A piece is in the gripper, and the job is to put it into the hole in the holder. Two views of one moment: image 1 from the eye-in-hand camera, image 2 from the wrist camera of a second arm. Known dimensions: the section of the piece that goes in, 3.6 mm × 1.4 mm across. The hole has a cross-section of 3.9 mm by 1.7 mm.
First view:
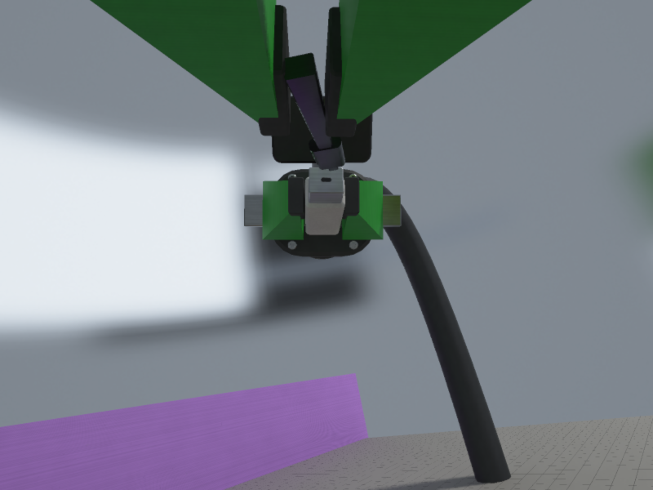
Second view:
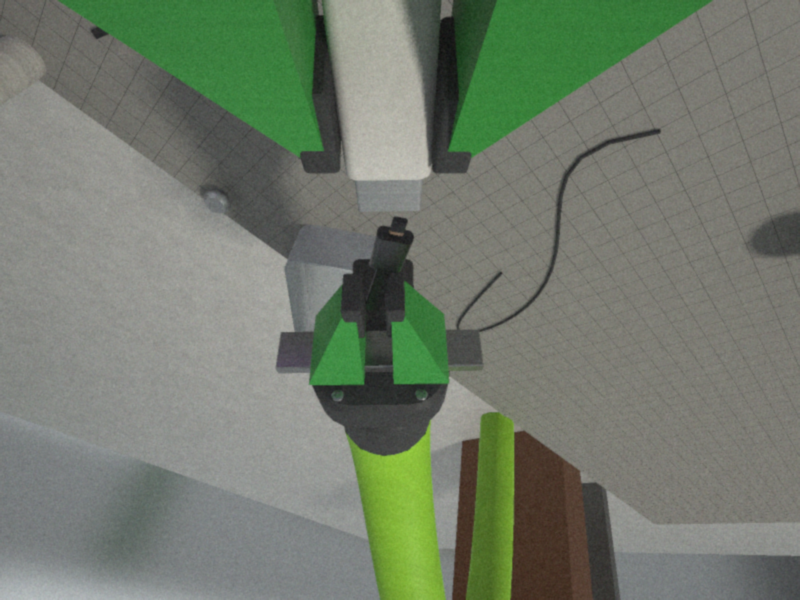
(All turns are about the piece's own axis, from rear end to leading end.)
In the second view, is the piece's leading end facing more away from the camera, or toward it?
toward

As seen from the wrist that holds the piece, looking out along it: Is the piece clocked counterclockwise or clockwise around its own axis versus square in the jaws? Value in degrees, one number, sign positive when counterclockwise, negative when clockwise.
8
